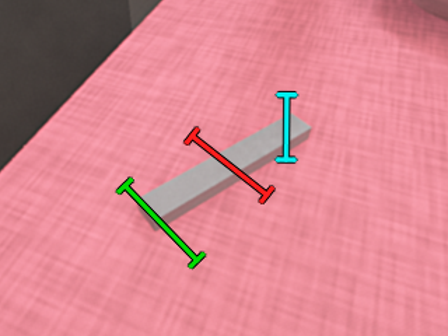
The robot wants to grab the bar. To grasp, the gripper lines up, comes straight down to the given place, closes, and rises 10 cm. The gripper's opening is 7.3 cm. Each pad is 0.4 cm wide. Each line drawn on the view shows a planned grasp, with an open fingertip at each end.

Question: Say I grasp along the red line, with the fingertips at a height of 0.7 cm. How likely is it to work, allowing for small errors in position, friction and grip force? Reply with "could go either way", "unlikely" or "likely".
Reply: likely
